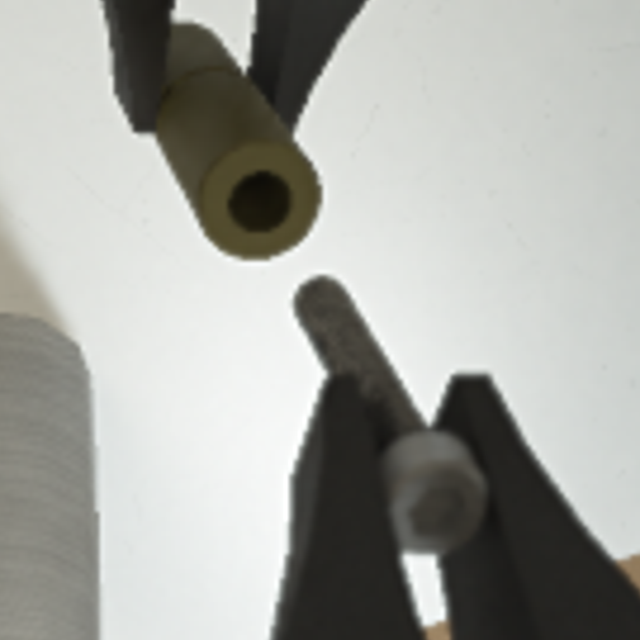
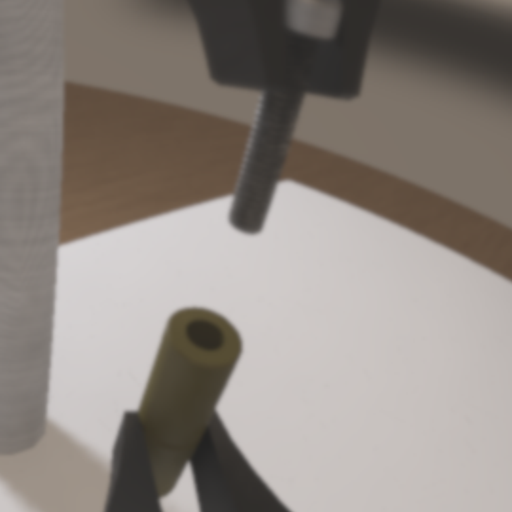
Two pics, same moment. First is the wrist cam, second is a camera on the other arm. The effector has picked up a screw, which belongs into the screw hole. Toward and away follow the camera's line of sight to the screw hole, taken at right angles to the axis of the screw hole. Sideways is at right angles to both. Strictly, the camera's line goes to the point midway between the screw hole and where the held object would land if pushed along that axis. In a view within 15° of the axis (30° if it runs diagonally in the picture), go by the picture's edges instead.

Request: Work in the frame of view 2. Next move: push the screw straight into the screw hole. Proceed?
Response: Yes. It's lined up and straight, so guide it straight in.
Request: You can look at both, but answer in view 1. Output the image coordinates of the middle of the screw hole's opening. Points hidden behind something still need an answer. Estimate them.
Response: (260, 202)
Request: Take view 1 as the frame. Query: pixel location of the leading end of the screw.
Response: (319, 300)
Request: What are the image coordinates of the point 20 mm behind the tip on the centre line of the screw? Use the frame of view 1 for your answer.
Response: (389, 424)
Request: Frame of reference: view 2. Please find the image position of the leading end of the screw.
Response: (244, 223)
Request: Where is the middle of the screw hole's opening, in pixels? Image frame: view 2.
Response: (205, 334)
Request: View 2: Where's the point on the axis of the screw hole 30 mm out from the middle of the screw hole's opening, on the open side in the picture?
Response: (263, 165)
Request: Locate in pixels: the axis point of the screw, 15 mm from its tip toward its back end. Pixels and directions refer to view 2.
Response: (275, 122)
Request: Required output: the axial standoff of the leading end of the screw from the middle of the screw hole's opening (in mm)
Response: 21.0 mm
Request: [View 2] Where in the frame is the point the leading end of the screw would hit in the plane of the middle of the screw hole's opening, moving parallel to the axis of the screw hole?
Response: (205, 334)
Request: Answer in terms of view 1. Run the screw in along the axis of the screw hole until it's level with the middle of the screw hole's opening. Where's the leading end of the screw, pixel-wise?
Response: (260, 202)
